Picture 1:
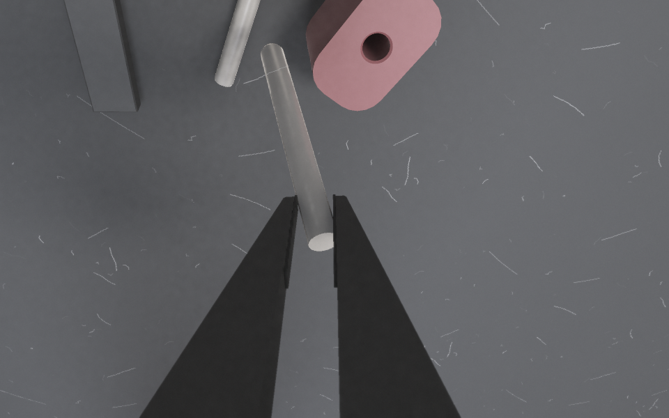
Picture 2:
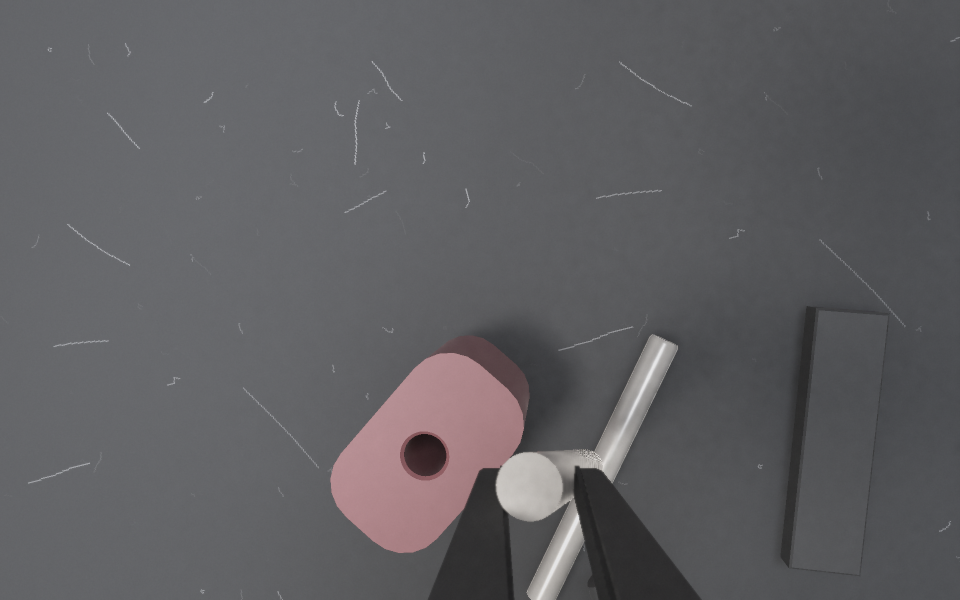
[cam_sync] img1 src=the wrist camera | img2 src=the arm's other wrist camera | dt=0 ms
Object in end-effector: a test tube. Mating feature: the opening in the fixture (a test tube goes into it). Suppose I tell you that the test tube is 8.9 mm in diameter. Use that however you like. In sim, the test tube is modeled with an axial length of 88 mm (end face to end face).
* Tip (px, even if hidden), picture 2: [585, 467]
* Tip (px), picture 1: [271, 52]
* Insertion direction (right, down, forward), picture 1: [-0.11, -0.62, 0.77]
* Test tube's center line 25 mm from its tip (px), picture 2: [575, 470]
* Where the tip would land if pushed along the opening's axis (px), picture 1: [271, 51]
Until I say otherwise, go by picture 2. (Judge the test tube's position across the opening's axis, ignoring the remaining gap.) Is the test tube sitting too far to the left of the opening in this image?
No
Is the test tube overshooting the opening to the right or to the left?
right
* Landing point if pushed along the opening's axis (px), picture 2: [585, 465]
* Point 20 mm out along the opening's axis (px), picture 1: [386, 69]
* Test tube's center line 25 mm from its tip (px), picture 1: [283, 95]
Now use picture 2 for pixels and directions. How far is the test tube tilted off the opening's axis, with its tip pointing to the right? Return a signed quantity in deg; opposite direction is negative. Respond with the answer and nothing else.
10
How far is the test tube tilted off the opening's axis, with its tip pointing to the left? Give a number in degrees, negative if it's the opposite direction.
-10
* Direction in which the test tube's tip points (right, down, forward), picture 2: [0.22, 0.19, 0.96]
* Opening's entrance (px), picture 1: [376, 48]
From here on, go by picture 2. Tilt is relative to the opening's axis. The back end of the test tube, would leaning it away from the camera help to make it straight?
Yes
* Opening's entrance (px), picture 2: [424, 456]
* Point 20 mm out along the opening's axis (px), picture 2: [408, 480]
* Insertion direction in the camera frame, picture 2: [0.10, -0.06, 0.99]
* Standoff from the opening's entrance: 1 mm
